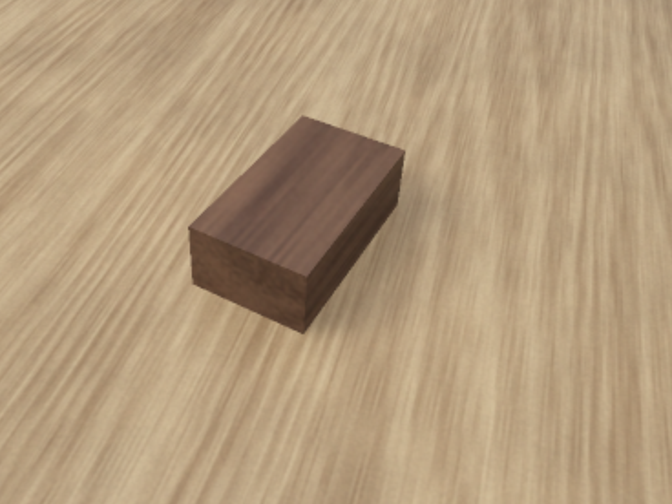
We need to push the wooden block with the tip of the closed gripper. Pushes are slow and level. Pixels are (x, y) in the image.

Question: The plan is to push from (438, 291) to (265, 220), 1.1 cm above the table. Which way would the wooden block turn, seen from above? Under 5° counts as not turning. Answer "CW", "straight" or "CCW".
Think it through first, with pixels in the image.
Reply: In the image, it goes mostly left.
The center of mass is at (303, 214). Projected to the push's height, it's at (303, 205).
The push's line passes below the center of mass.
Pushing left, below the center of mass, turns it clockwise.
Answer: CW
